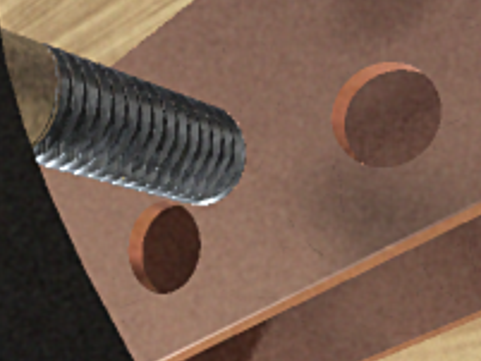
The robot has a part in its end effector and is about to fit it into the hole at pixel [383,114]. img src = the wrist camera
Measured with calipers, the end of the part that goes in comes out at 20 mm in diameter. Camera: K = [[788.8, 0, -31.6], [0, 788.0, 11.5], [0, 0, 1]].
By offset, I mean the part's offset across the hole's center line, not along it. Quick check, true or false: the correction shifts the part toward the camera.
True
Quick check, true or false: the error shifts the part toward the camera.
False
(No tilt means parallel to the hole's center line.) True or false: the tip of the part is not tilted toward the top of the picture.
False
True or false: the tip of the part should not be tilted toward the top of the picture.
True
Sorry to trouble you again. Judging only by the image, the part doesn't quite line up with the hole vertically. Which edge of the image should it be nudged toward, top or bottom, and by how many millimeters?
Top, 22.1 mm
